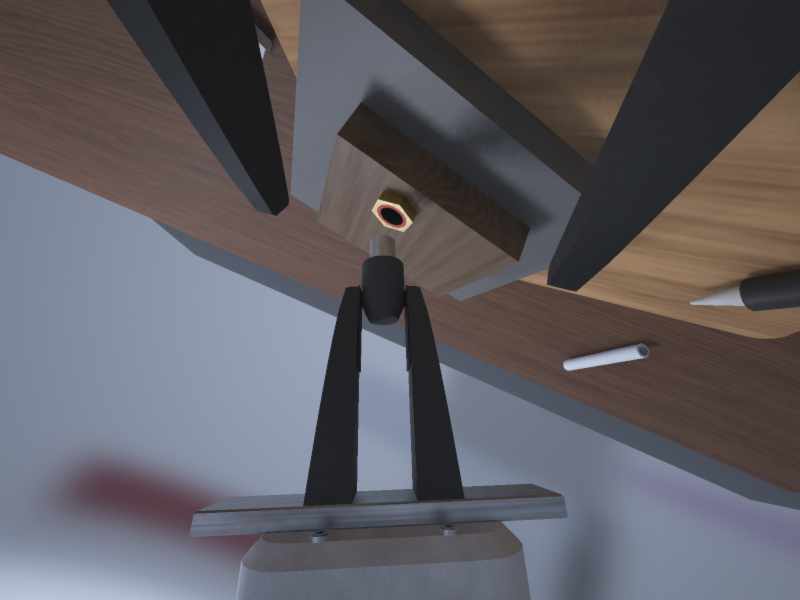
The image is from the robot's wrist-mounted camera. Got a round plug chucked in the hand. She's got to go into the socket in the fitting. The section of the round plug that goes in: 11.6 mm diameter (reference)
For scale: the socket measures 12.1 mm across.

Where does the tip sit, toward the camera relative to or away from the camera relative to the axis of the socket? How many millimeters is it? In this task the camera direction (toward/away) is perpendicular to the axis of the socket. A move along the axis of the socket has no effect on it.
toward, 3.6 mm
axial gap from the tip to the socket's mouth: 15.5 mm
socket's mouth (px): (391, 216)
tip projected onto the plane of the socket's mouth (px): (396, 214)
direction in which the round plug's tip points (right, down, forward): [-0.03, -0.92, 0.40]

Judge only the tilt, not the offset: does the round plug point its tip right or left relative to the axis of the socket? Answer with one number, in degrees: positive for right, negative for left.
-24
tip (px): (382, 239)
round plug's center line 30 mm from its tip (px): (383, 299)
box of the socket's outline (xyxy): [380, 207, 403, 225]
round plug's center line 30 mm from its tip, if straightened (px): (352, 294)
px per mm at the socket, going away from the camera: 1.2

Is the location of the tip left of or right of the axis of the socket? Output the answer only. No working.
right

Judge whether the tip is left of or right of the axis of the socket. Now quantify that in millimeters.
right, 1.7 mm
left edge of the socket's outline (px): (380, 209)

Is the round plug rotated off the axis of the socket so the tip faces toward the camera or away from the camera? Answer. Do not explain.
away

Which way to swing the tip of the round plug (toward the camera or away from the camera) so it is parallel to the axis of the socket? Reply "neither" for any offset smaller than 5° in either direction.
toward
